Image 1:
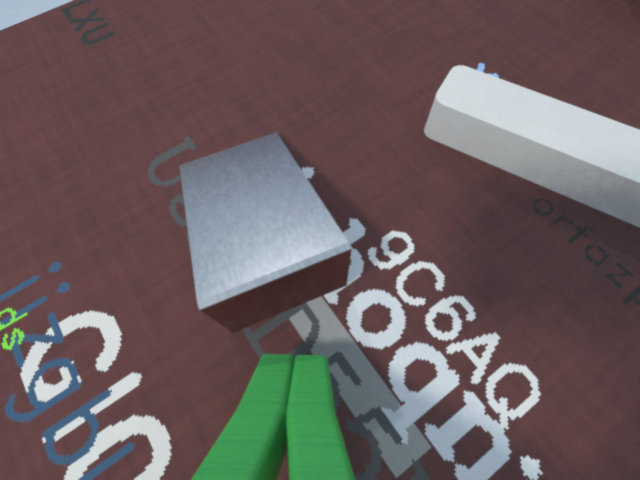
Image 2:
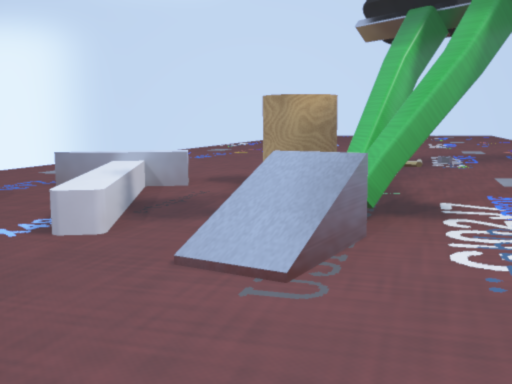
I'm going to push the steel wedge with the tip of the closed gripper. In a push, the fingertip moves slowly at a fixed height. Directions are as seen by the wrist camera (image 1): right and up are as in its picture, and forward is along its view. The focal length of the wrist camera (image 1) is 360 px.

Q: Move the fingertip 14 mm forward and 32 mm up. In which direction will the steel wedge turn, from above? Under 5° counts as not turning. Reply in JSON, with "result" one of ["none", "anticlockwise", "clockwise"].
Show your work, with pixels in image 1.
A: The push goes from [294, 376] to [296, 256].
In image 1, it goes mostly up.
The center of mass is at [260, 231].
The push's line passes right of the center of mass.
Pushing up, right of the center of mass, turns it counterclockwise.
Answer: {"result": "anticlockwise"}
